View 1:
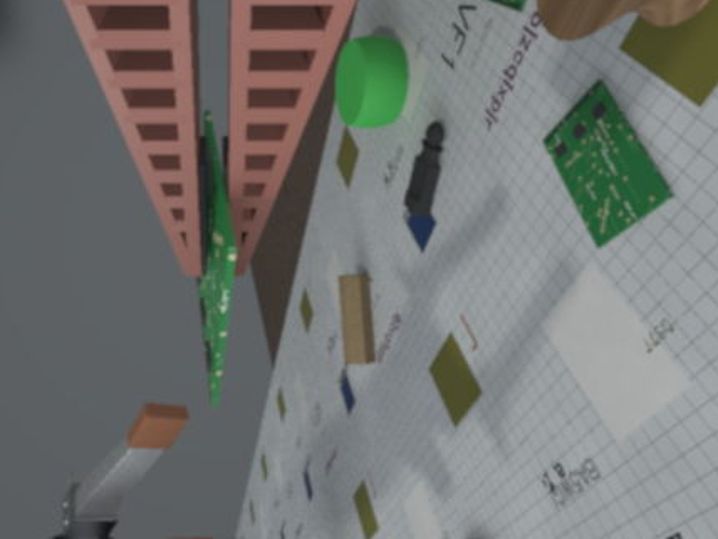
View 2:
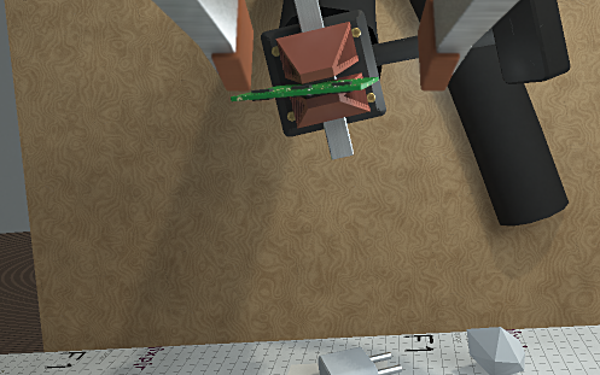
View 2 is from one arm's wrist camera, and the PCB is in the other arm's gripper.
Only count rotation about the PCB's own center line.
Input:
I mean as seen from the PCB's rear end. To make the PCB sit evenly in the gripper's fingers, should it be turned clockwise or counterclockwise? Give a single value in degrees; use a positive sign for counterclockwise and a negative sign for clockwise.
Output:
-7
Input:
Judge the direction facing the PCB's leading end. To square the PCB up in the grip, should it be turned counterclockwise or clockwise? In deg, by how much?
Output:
Counterclockwise, 7 degrees
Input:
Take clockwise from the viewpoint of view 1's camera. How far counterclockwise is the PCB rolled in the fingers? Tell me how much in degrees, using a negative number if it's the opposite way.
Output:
7
